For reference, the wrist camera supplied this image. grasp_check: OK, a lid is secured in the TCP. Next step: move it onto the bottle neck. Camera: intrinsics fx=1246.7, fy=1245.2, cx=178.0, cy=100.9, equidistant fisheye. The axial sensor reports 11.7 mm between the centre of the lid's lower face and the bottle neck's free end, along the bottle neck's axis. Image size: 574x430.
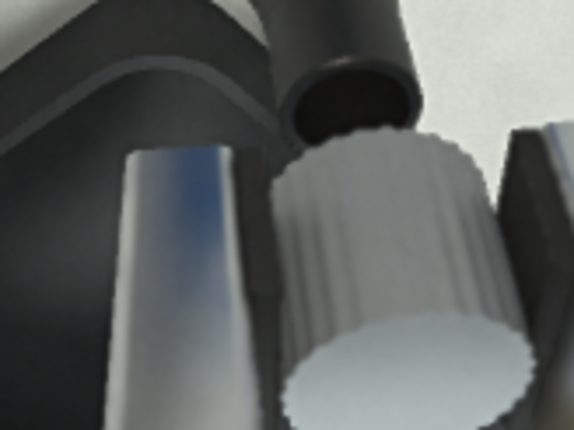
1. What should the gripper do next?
It's lined up and straight, so slide it straight on.
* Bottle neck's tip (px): (352, 113)
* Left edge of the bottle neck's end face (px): (280, 128)
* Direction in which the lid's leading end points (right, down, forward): [-0.05, -0.69, 0.73]
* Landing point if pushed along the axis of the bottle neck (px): (354, 114)
